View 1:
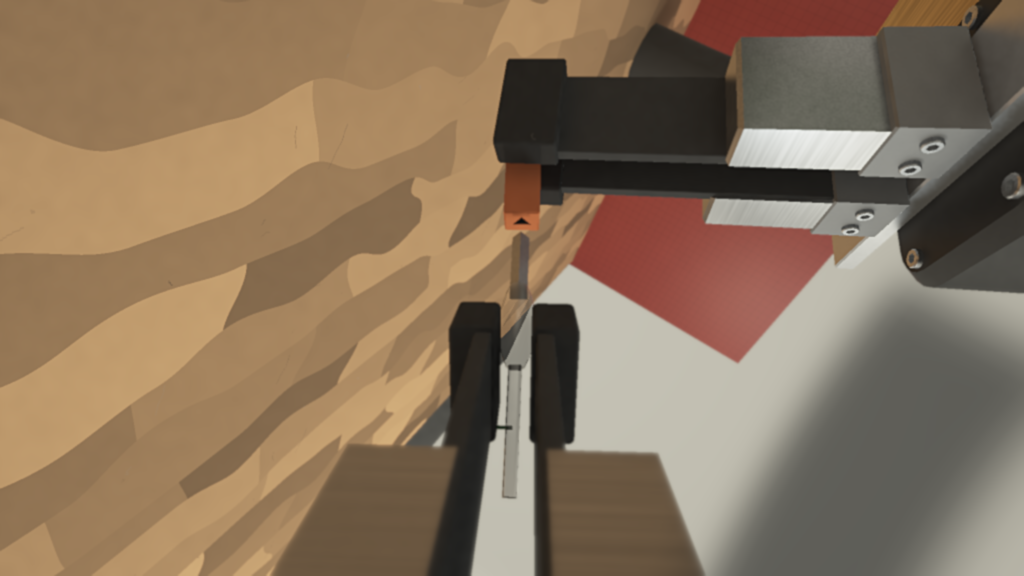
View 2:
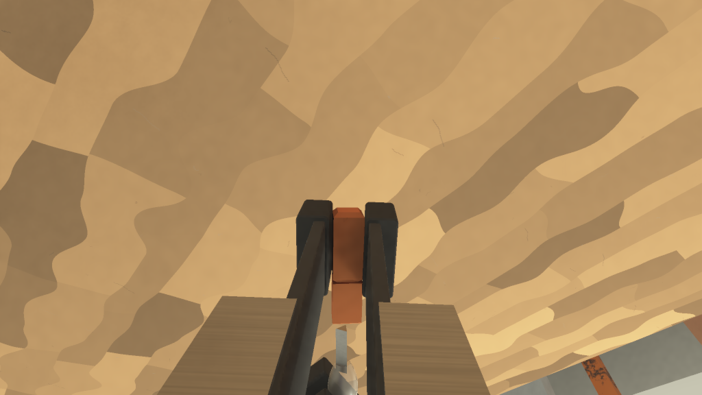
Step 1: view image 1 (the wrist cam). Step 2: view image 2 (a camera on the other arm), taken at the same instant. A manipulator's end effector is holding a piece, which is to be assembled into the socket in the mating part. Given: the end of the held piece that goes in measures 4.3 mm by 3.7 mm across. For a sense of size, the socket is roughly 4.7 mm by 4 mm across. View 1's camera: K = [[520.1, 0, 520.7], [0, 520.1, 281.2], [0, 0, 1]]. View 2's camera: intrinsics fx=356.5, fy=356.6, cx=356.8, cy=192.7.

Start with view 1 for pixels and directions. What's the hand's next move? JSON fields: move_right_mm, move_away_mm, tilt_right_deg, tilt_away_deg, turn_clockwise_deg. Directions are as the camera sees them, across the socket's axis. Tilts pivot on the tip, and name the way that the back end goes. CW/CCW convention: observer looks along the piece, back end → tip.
{"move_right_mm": 0.1, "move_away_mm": 1.0, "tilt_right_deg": 1, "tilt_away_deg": -1, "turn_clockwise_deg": 0}
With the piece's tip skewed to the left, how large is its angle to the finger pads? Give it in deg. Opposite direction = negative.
-1
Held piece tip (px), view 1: (520, 235)
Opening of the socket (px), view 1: (521, 222)
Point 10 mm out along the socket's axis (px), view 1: (520, 258)
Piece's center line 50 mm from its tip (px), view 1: (511, 445)
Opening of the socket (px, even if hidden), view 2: (345, 317)
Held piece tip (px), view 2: (342, 328)
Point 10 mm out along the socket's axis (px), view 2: (345, 343)
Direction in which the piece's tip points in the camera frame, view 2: [0.01, -0.98, -0.21]
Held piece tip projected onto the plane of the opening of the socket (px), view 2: (343, 317)
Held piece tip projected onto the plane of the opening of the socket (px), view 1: (521, 220)
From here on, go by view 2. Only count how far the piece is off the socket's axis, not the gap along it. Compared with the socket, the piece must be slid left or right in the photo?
Right
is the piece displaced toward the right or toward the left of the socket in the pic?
toward the left
